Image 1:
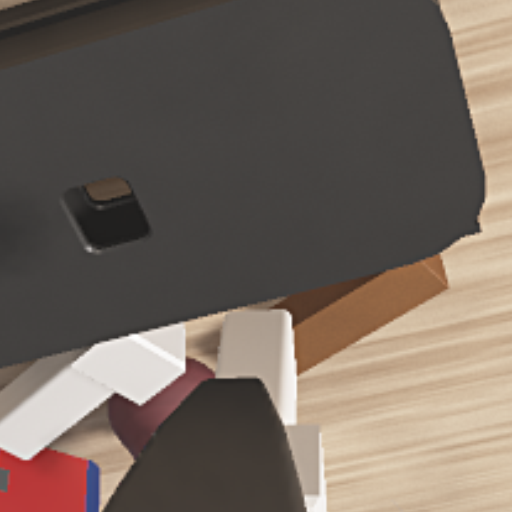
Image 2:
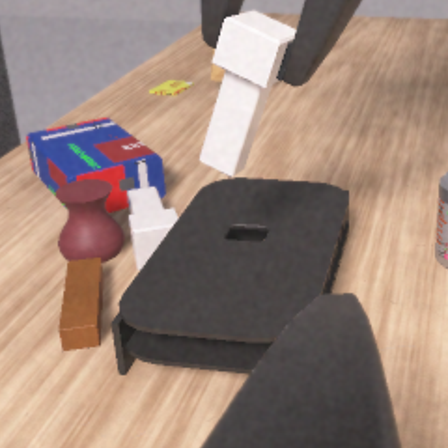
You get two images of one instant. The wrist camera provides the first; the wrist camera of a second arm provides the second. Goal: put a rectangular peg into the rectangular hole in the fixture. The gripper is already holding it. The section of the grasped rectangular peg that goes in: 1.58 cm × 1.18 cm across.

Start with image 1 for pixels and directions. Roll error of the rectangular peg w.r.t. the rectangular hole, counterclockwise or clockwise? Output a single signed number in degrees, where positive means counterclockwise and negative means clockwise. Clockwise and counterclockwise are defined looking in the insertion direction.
-12
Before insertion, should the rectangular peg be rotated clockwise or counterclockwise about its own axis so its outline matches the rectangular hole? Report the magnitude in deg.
counterclockwise, 12 deg
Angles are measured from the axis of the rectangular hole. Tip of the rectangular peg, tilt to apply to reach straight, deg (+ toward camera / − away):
19°
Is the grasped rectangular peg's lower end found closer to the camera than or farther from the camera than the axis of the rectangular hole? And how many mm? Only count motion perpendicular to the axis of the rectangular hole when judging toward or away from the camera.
closer, 9.2 mm
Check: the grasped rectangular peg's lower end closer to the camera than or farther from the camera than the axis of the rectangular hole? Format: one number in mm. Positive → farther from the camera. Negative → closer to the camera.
-9.2
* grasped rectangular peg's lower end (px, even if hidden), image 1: (260, 348)
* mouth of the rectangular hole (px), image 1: (106, 216)
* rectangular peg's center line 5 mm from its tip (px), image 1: (259, 362)
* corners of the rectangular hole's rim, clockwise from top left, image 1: (58, 194), (122, 176), (152, 237), (91, 254)
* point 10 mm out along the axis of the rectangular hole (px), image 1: (105, 249)
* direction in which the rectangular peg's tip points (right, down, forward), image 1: [0.09, -0.34, 0.93]
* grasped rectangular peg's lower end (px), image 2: (221, 165)
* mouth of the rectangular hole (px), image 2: (247, 232)
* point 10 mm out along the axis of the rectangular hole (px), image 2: (245, 212)
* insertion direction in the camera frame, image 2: [0.01, 0.91, 0.42]
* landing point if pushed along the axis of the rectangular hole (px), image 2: (228, 266)
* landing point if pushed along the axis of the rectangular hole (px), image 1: (244, 179)
